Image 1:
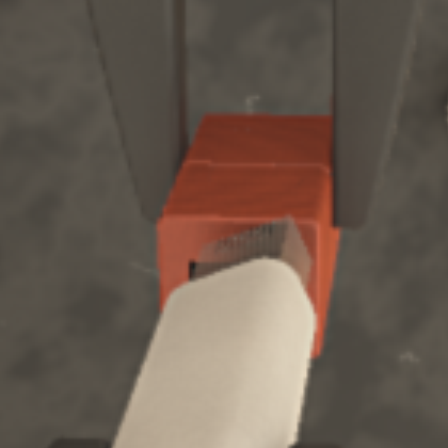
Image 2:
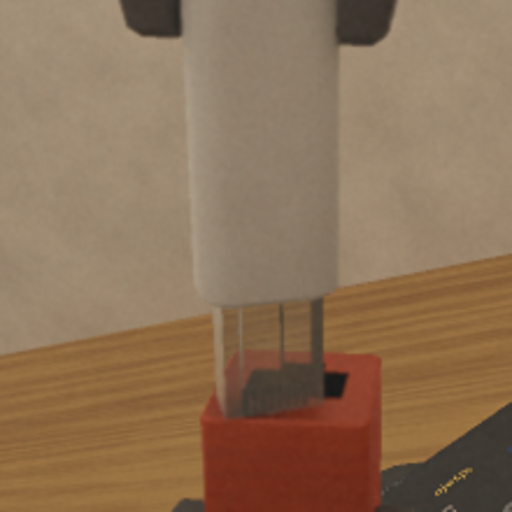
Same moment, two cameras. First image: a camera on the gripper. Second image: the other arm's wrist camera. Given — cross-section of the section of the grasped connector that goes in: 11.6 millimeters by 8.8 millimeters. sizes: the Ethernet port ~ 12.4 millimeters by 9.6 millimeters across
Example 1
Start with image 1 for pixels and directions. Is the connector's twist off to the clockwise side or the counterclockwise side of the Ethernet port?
counterclockwise

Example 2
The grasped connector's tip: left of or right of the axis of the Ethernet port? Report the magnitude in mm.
right, 0.9 mm

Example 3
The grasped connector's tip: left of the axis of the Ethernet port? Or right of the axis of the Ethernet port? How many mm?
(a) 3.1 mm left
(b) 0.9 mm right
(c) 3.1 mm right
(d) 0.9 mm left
b

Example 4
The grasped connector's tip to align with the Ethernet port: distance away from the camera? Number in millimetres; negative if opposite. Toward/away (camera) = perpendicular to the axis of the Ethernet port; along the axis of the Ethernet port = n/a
+5.6

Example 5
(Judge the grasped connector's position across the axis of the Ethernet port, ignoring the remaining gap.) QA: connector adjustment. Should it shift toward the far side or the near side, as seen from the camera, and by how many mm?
Far side, 5.6 mm
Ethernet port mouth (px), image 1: (239,289)
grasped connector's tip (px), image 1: (257,252)
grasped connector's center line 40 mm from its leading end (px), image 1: (206,441)
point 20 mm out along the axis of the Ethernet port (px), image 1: (215,376)
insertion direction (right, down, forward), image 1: [0.00, -0.32, 0.95]
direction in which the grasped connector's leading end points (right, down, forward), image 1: [0.00, -0.32, 0.95]
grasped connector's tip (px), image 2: (270,401)
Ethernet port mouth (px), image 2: (296,383)
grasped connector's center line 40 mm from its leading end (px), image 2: (262,73)
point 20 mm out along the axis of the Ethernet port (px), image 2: (294,232)
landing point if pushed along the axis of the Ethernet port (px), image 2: (270,402)
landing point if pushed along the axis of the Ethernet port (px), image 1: (257,251)
